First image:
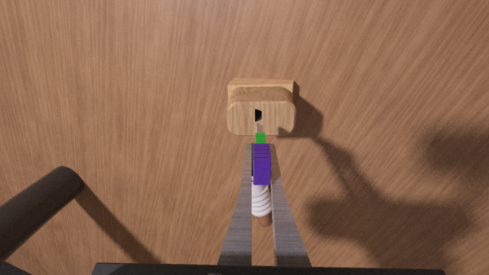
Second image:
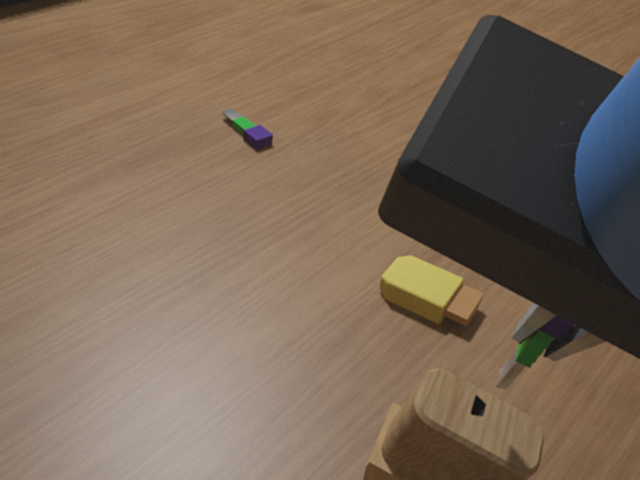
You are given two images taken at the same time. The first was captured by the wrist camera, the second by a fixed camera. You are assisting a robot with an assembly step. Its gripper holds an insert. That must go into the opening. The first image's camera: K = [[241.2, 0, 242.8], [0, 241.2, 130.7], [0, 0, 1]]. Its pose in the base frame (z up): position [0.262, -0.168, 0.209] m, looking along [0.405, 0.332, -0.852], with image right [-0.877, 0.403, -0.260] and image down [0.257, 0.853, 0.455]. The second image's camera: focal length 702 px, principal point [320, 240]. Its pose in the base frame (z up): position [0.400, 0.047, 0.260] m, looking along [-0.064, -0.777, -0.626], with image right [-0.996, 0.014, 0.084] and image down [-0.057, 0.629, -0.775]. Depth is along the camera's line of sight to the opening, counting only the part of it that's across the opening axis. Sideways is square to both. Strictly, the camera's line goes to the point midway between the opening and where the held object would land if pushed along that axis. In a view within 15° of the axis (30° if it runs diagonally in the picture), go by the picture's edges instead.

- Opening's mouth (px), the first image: [258, 115]
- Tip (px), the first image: [259, 129]
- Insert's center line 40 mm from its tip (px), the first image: [261, 162]
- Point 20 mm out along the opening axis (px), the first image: [259, 127]
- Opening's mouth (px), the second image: [478, 407]
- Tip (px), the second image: [503, 381]
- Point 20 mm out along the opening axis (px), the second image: [503, 377]
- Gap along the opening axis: 19.4 mm
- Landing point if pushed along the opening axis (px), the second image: [478, 410]
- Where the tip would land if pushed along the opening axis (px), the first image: [258, 117]
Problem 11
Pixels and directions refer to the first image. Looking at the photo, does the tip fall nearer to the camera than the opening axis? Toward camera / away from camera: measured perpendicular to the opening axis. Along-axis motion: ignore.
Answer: No
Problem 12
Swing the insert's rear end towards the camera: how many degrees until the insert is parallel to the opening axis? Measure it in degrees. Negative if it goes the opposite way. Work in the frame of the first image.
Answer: -3
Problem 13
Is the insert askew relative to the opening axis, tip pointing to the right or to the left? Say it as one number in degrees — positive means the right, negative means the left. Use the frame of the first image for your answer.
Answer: 0
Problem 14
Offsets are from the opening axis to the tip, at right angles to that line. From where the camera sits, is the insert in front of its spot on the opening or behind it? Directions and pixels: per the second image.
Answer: in front
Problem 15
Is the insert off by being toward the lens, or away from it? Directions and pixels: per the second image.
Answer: Toward the lens, 1.3 mm.
